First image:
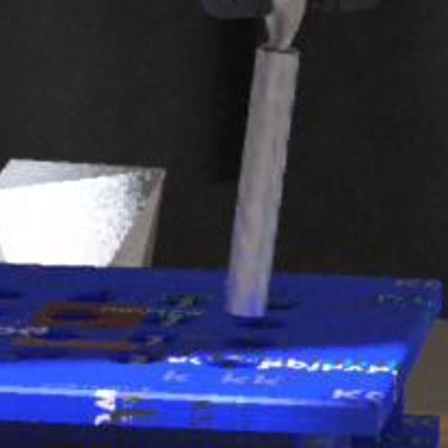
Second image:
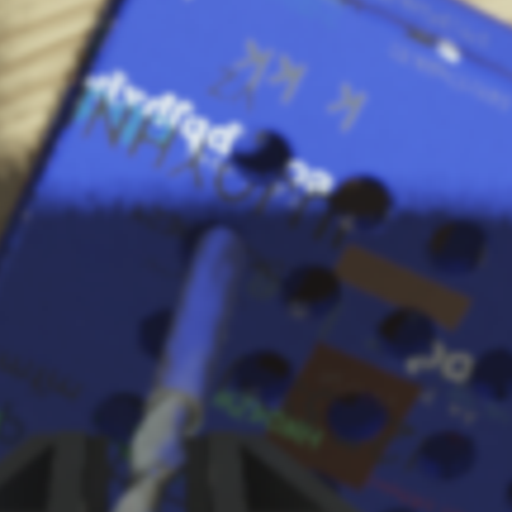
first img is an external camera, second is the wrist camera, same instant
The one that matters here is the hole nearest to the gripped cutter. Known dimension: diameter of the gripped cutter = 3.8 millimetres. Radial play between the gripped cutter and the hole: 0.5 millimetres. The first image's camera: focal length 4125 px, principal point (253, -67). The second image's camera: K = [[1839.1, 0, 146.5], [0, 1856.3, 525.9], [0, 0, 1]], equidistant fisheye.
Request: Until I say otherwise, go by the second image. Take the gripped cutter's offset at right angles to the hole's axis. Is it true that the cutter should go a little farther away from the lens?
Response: Yes
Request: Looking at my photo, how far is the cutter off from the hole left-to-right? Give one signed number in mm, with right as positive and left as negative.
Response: +0.7 mm
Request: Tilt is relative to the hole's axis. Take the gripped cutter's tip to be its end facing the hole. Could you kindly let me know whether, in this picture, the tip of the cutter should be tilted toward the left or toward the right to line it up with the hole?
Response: The tip should be tilted toward the left.
